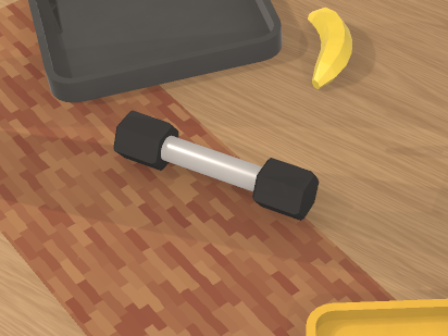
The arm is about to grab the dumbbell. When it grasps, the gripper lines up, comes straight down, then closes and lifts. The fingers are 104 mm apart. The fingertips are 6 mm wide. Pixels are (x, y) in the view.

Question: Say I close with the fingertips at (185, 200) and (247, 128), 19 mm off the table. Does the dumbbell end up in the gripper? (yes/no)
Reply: yes
